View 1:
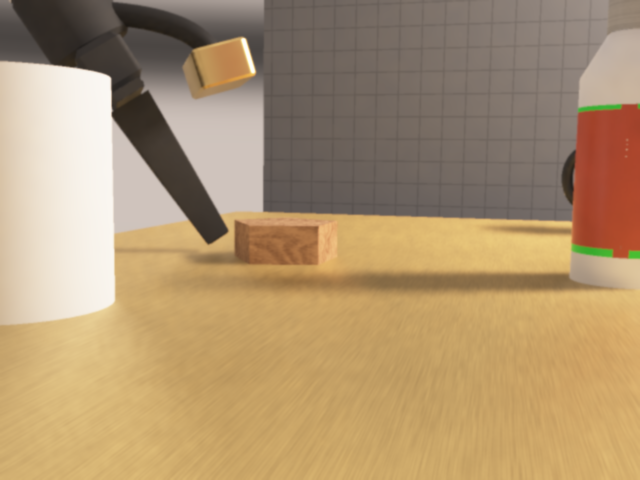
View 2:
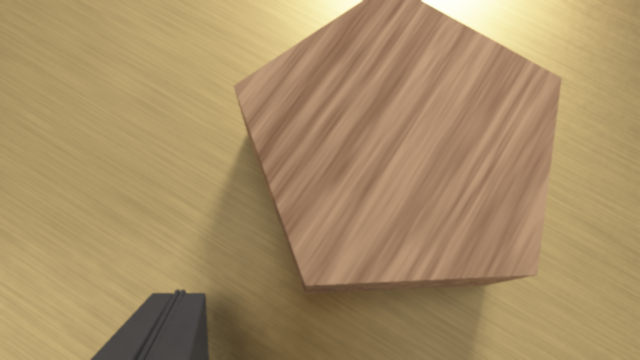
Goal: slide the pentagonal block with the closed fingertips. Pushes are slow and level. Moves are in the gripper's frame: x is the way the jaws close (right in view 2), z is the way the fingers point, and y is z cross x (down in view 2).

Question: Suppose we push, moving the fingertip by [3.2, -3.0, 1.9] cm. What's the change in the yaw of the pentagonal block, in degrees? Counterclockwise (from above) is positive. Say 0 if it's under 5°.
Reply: -15
